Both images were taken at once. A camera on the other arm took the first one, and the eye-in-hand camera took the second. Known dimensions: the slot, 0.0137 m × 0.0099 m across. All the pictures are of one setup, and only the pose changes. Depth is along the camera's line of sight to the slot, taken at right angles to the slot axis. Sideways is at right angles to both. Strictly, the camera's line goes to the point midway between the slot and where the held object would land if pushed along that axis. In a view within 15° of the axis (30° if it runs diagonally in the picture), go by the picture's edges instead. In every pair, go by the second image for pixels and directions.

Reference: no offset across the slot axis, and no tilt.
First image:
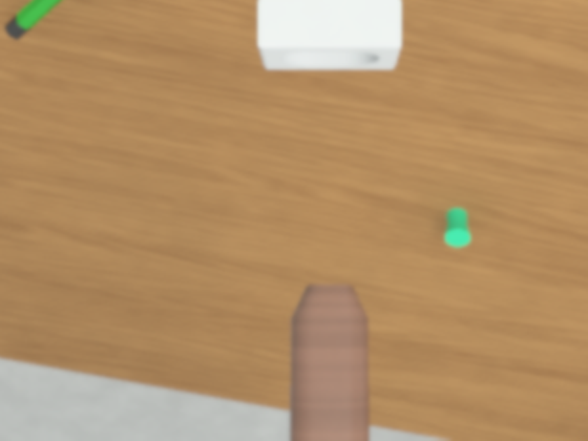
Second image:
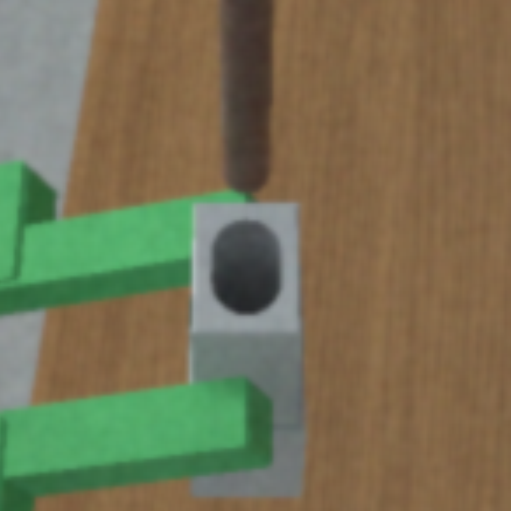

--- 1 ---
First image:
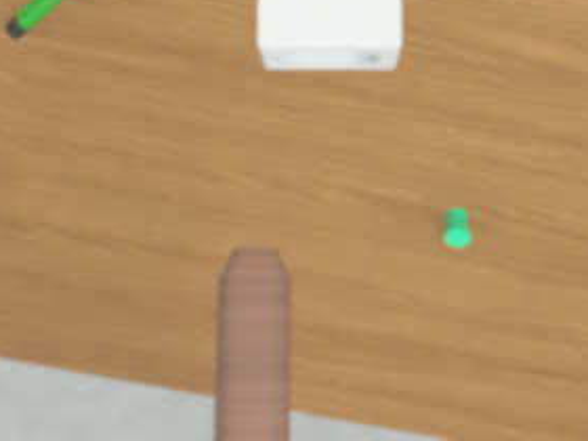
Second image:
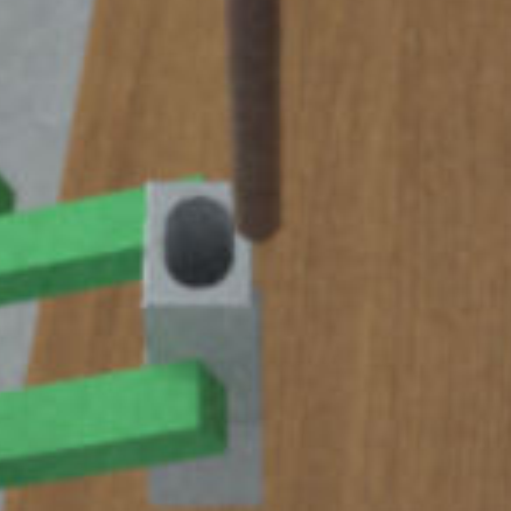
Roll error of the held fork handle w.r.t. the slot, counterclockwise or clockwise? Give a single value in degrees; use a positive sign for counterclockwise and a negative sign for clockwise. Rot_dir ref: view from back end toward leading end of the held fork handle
0

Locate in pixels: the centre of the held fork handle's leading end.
[257, 221]

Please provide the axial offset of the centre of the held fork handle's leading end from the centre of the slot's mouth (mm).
24.8 mm

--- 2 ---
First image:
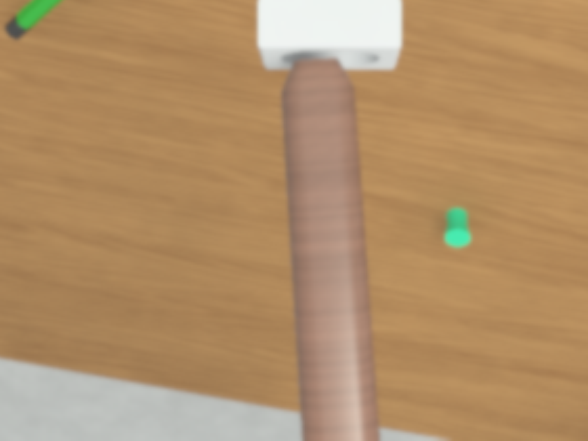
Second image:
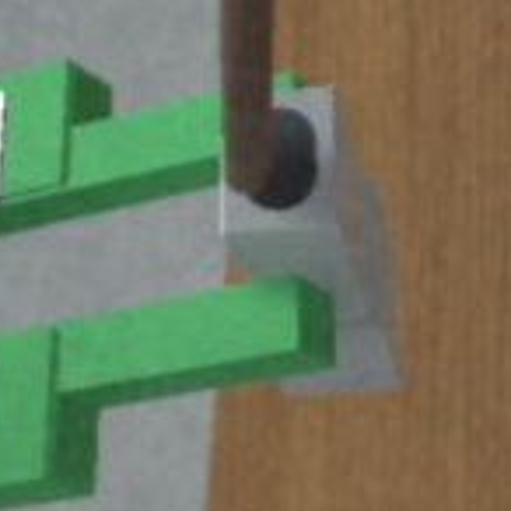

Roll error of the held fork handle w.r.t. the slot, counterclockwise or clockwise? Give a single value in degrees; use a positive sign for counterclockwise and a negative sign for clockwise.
0

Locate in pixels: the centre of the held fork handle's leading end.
[246, 171]

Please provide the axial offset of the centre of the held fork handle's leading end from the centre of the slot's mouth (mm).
1.0 mm
